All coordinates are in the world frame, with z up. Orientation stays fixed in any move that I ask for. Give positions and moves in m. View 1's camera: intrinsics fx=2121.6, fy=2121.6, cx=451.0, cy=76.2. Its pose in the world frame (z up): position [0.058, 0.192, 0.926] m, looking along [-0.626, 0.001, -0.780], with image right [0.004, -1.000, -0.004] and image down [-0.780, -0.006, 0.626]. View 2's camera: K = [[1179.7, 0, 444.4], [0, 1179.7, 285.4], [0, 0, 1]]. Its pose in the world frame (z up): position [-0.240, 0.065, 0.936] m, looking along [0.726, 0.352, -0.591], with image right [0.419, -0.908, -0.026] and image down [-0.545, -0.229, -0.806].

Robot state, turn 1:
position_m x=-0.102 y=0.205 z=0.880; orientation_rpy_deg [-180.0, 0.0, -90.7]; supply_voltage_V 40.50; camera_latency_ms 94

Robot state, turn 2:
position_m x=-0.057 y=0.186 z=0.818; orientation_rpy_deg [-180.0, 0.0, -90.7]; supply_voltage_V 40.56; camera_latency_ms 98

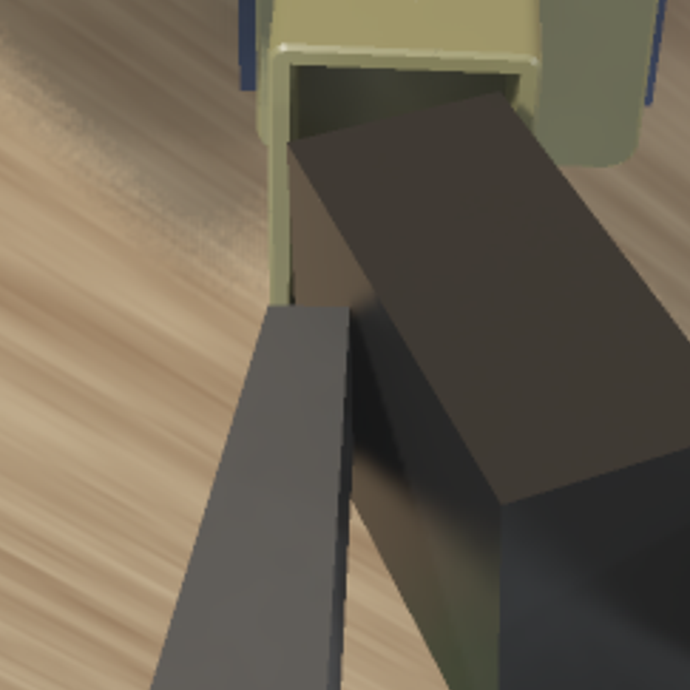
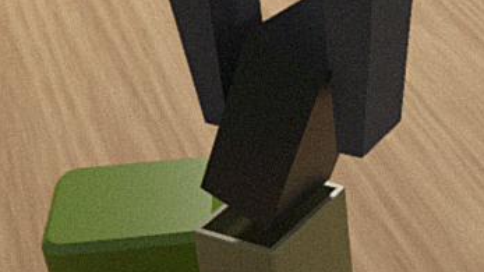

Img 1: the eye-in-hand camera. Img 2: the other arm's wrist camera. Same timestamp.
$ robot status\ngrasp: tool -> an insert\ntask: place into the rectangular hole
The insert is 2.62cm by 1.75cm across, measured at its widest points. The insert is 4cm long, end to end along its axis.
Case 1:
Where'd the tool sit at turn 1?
x=-0.102 y=0.205 z=0.880
